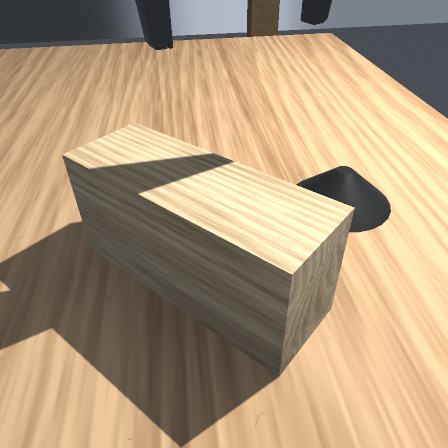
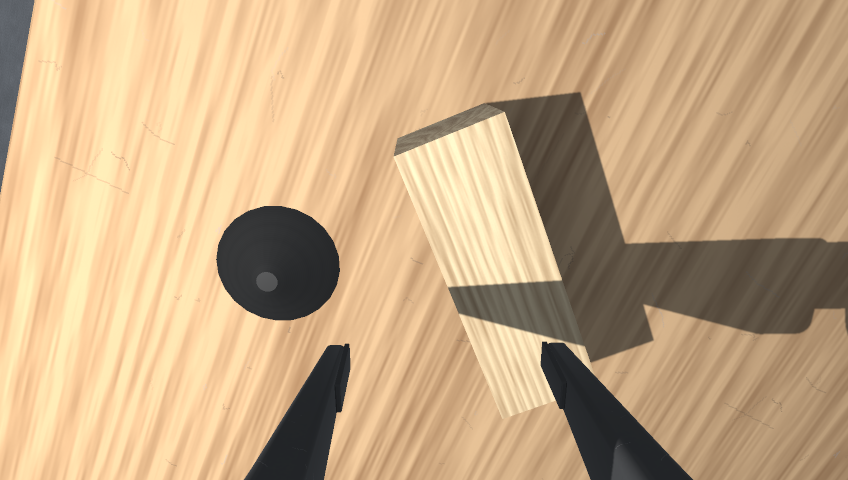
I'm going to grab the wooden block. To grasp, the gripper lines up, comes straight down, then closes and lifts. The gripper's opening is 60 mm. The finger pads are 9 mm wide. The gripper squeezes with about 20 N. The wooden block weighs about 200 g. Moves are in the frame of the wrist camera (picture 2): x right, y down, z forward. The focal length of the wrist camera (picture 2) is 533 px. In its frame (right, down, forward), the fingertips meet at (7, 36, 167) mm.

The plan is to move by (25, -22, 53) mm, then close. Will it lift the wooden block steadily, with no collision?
Yes.

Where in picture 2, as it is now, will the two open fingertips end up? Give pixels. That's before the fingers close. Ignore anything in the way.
(428, 274) and (573, 273)

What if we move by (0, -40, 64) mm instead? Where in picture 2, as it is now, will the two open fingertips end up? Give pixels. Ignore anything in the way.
(370, 230) and (508, 229)

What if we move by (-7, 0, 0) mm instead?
(329, 355) and (520, 353)

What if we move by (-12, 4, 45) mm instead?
(335, 340) and (486, 338)

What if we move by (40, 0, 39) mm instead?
(468, 333) and (623, 332)

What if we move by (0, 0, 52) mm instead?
(367, 328) and (513, 326)

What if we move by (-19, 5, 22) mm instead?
(306, 357) and (475, 355)

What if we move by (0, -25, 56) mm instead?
(368, 267) and (511, 265)

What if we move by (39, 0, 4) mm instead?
(475, 353) and (661, 350)
